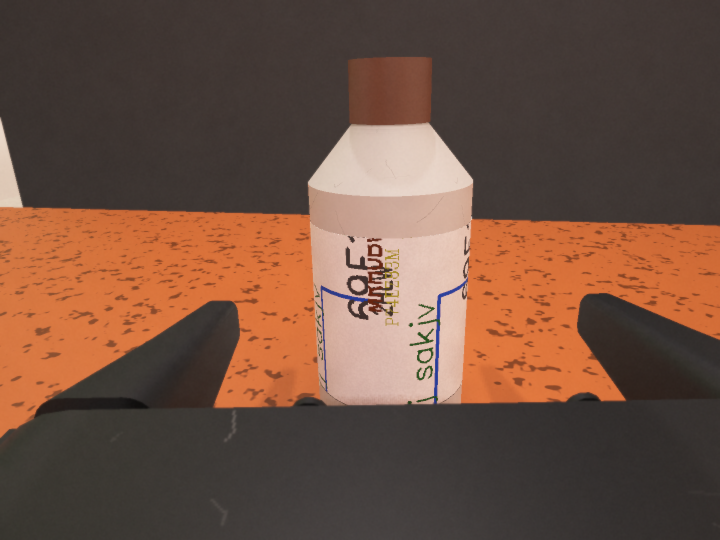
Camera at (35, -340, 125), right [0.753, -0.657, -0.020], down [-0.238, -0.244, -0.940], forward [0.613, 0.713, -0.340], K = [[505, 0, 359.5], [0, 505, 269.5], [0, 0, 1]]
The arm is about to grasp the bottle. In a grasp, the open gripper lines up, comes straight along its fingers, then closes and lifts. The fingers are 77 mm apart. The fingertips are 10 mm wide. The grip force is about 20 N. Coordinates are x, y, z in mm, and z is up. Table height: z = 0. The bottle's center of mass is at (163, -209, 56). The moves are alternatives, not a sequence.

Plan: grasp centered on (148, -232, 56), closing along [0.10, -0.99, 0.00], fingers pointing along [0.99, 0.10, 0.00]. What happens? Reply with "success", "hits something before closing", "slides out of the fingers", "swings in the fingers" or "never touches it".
hits something before closing

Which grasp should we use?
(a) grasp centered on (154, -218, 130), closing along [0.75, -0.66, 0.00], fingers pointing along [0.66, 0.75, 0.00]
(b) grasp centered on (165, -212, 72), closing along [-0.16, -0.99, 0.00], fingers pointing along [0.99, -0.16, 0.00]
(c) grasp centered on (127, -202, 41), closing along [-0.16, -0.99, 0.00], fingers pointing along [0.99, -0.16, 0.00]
(b)
